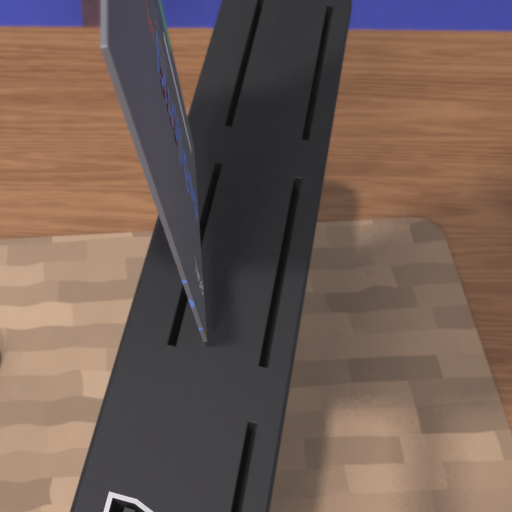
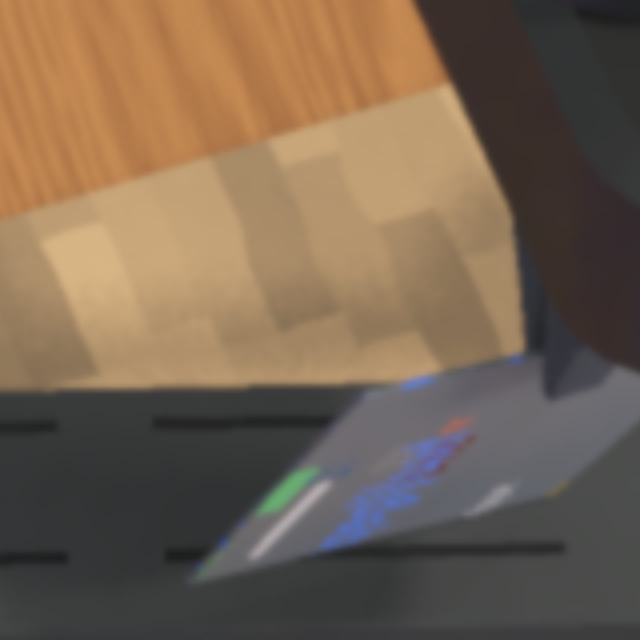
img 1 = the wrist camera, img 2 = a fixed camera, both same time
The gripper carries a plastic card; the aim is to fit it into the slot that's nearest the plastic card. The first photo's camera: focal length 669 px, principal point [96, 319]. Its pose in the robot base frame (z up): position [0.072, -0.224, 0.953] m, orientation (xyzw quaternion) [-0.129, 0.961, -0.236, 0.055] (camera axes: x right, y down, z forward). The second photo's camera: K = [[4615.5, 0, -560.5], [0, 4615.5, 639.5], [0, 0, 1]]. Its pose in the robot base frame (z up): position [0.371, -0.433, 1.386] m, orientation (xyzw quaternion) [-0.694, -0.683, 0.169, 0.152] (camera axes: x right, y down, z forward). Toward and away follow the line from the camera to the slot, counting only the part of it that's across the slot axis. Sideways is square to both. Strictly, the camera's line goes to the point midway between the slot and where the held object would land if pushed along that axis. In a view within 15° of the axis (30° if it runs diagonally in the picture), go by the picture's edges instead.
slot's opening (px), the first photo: [197, 247]
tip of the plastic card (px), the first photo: [198, 237]
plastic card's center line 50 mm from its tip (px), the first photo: [158, 90]
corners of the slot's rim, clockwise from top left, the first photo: [214, 163], [222, 164], [176, 344], [168, 342]
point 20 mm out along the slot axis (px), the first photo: [205, 195]
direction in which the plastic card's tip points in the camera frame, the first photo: [0.27, 0.41, 0.87]
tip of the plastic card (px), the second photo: [371, 536]
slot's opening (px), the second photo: [363, 551]
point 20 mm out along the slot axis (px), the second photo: [386, 482]
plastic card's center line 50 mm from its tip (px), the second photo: [482, 430]
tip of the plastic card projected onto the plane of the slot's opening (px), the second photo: [366, 550]
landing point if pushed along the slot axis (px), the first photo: [196, 248]
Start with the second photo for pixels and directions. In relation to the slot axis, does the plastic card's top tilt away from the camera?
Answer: no
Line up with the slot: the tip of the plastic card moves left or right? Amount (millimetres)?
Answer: left, 0.3 mm
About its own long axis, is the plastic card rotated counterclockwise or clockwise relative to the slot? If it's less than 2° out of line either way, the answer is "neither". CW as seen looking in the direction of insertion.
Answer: counterclockwise
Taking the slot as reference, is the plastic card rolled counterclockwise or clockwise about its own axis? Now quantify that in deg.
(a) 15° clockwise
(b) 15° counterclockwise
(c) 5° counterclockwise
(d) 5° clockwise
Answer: b
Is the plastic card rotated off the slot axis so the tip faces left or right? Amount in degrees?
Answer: left, 10°
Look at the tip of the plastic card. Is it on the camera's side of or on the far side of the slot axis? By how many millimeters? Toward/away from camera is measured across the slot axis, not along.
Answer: far side, 0.1 mm
